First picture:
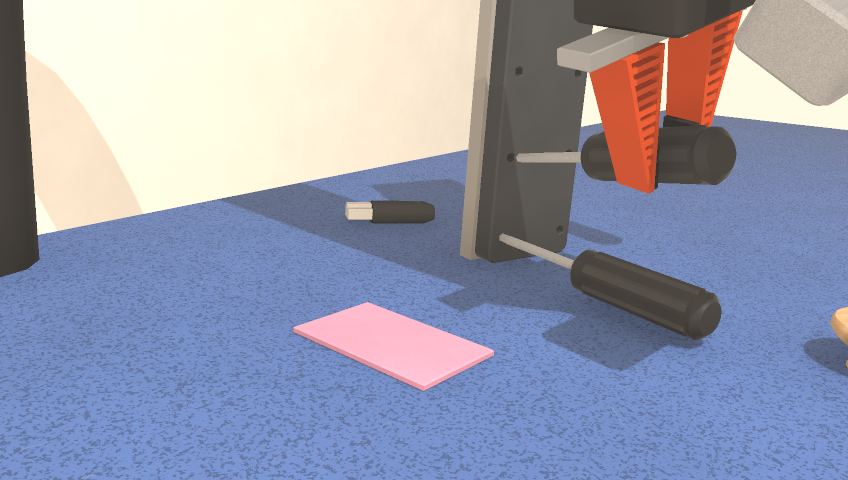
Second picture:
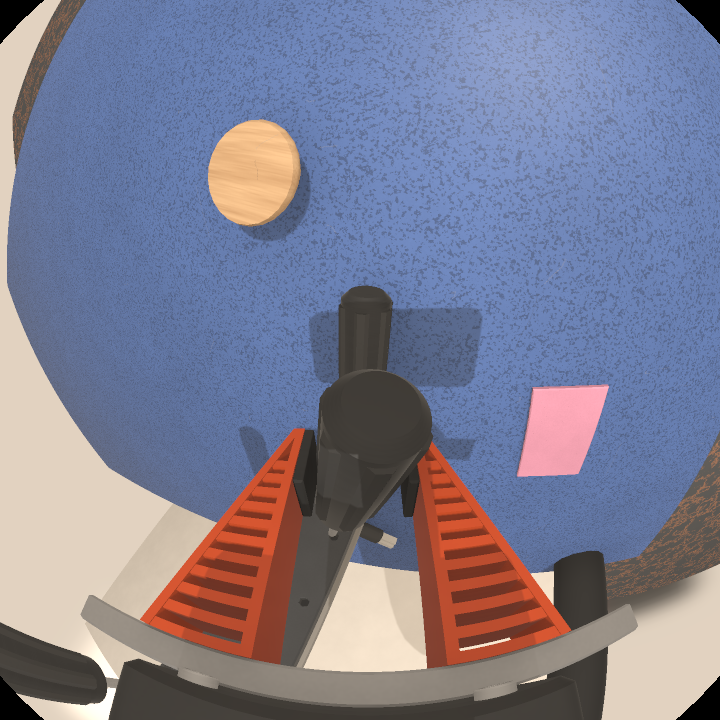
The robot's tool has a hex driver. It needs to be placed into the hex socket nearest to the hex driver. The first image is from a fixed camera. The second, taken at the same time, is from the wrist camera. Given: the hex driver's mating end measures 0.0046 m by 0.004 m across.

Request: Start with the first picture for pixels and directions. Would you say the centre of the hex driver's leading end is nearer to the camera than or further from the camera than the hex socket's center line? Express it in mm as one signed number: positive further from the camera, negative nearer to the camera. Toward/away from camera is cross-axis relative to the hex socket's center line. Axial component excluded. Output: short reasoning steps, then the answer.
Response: The first picture: tip at (519,157), hex socket at (510,157)
The second picture: tip at (332,533), hex socket at (334,536)
Let g be the gap along the axis, d the offset away from the first picture's camera, and s the offset downward in the first picture
s ≈ -0.8 mm
In the first picture it looks 4.3 mm out along the axis: 0.69 g + 0.73 d = 4.3
In the second picture it looks -0.8 mm across the axis (right is positive): -0.77 d + 0.63 s = -0.8
Solving: g = 5.8 mm, d = 0.4 mm
Final answer: 0.4

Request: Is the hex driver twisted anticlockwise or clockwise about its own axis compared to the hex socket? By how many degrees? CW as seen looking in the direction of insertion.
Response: Unclear from this view: probably between 7° clockwise and 23° anticlockwise. A closer look or another angle would help.

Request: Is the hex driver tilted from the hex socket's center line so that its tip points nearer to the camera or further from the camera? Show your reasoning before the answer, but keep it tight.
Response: Tip at (519,157)
50 mm back along its center line: (580,157)
If it were straight, that would be at (595,177)
The difference has a component of 16.5 px nearer to the camera
At about 1.49 px/mm, that's 16.5 / 1.49 = 11.1 mm
Its back end leans asin(11.1 / 50) = 13° that way, so its tip points further from the camera
Final answer: further

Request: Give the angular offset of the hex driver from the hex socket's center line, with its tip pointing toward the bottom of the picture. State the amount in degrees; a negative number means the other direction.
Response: 8
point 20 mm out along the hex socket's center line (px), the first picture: (538,164)
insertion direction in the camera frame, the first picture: [-0.58, -0.26, 0.77]
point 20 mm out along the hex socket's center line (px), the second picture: (332,521)
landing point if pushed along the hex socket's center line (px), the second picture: (332,537)
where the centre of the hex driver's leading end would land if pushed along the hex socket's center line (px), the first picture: (511,155)
